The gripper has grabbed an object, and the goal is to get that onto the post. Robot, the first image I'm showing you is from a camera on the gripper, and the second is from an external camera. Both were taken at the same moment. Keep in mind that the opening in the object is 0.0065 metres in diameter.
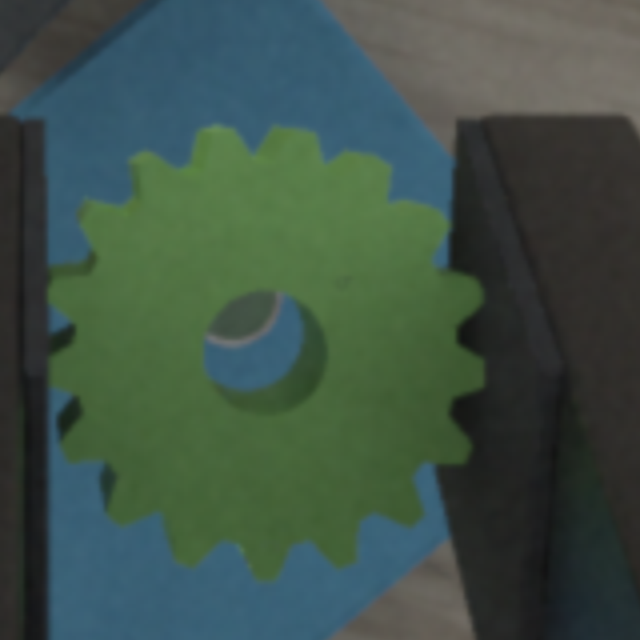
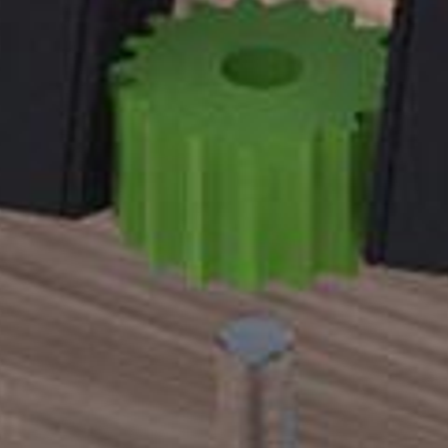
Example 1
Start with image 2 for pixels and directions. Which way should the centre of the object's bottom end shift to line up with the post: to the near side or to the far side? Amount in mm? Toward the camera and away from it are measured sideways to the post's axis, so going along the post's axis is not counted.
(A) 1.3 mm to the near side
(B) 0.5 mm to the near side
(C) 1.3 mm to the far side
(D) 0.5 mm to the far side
A

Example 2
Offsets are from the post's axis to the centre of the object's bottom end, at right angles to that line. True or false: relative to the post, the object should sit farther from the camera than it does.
False

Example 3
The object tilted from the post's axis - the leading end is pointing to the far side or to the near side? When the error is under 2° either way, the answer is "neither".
neither

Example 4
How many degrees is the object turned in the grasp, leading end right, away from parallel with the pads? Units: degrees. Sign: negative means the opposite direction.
0
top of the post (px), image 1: [231, 295]
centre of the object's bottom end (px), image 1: [245, 332]
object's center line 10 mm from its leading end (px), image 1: [259, 347]
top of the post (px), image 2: [256, 336]
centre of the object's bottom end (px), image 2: [261, 213]
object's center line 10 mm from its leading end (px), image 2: [261, 105]
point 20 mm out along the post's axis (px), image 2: [256, 121]
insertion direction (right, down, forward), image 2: [0.02, 0.89, 0.46]
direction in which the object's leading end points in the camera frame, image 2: [0.02, 0.89, 0.46]
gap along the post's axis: 10.8 mm
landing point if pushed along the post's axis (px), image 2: [260, 327]
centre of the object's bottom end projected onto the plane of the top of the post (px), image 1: [231, 317]

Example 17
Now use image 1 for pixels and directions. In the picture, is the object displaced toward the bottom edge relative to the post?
Yes

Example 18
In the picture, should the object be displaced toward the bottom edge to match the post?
No

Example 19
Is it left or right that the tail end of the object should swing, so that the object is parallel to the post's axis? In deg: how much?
0°
